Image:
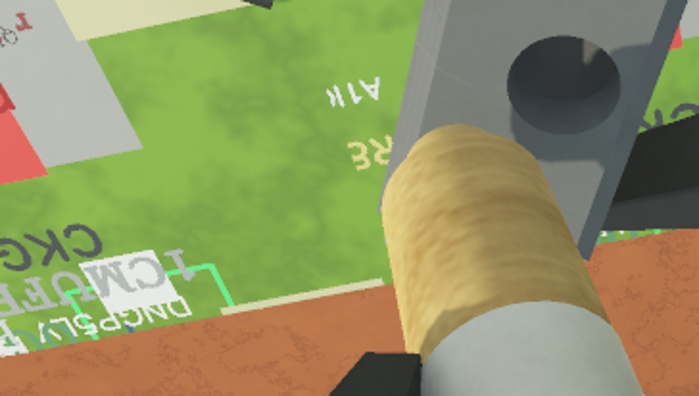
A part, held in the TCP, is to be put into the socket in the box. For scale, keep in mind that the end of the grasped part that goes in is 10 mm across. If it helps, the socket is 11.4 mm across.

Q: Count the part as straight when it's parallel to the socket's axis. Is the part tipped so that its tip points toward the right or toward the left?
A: Its tip points toward the left.
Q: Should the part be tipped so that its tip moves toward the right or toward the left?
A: Its tip should move toward the right.
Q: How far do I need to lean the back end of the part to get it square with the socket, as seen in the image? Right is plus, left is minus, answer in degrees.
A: -15.0°
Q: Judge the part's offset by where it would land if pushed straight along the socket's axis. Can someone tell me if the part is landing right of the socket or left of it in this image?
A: It's landing left of it.
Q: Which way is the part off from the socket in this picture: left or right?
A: left
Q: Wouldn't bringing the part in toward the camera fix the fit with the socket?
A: Yes
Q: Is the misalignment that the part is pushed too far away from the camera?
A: Yes
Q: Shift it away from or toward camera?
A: Toward
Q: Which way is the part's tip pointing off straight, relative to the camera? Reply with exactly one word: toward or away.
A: away
